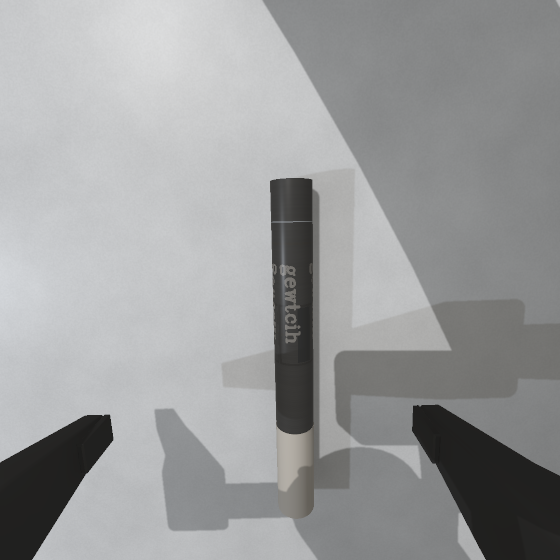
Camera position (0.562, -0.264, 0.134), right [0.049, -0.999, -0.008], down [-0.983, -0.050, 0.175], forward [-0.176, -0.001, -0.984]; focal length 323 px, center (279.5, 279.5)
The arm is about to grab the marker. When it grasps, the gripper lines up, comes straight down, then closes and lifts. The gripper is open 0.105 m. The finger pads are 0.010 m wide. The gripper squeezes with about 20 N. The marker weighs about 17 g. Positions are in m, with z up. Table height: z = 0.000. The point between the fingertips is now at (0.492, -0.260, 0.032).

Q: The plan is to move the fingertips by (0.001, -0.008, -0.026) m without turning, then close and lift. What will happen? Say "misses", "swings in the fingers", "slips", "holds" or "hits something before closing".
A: holds

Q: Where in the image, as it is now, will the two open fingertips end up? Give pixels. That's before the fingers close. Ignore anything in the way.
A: (162, 387) and (408, 379)

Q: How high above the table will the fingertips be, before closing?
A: 0.006 m

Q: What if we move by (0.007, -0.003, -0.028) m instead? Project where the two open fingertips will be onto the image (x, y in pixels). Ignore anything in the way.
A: (151, 372) and (395, 364)

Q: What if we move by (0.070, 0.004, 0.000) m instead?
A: (89, 225) and (425, 212)
